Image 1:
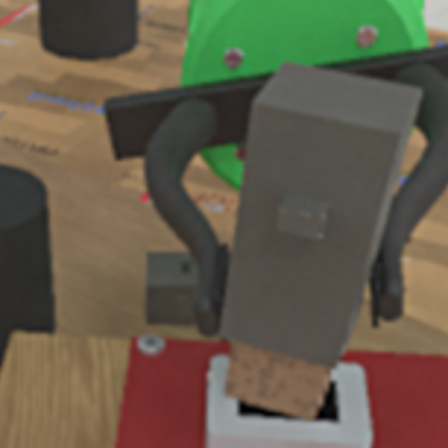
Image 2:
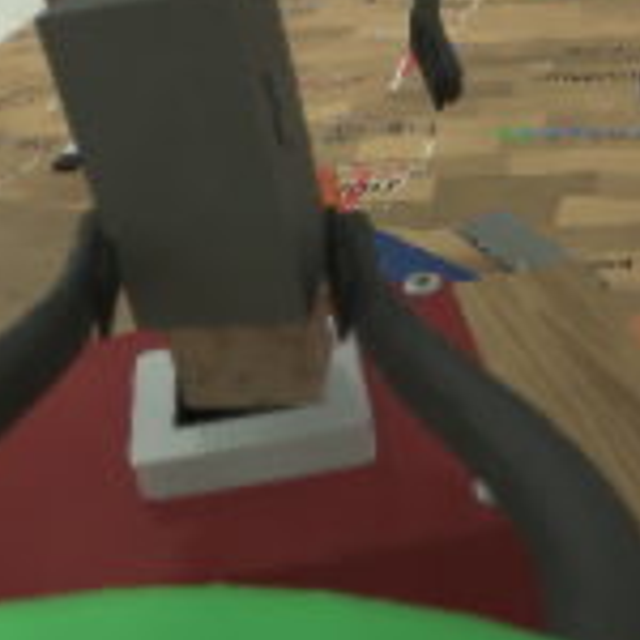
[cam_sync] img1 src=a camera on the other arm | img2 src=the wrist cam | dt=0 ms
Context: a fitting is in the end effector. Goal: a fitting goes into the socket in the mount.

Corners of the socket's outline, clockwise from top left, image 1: [240, 376], [334, 382], [337, 421], [240, 414]
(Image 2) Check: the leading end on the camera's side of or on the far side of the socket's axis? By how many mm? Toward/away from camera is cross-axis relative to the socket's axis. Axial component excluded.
Camera's side, 1 mm
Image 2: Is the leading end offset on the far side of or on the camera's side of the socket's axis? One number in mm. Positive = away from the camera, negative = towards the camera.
-1
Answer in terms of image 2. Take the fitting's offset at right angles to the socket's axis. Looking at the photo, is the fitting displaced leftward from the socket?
No
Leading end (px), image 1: [276, 392]
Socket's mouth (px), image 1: [288, 398]
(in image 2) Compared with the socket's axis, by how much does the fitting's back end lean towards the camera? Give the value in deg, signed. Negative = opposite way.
-0.3
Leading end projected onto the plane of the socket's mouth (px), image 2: [263, 385]
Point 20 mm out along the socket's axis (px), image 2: [220, 278]
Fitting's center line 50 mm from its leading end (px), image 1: [321, 178]
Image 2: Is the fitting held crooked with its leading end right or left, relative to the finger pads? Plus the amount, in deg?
Right, 13.9°
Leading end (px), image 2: [262, 380]
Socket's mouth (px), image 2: [245, 386]
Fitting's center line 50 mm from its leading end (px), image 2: [180, 80]
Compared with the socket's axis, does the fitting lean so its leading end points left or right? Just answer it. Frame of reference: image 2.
Right
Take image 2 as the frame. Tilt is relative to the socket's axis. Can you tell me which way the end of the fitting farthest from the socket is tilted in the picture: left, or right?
Left
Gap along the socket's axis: 1 mm
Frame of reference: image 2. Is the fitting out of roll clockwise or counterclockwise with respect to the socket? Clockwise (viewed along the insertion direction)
Clockwise
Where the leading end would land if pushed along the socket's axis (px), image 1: [275, 395]
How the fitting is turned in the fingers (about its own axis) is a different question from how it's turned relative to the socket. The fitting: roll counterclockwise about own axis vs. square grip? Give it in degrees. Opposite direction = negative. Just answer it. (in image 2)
-14.5
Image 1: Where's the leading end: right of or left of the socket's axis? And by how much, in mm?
Left, 3 mm
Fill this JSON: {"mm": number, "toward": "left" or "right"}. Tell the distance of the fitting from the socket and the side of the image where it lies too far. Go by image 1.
{"mm": 3, "toward": "left"}
